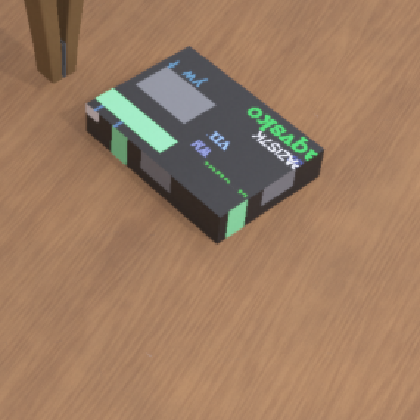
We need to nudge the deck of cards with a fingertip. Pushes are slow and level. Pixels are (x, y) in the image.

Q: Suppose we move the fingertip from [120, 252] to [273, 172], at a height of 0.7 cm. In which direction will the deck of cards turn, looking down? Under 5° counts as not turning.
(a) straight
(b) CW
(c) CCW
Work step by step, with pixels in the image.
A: In the image, it goes mostly right.
The center of mass is at [202, 139].
The push's line passes below the center of mass.
Pushing right, below the center of mass, turns it counterclockwise.
Answer: c
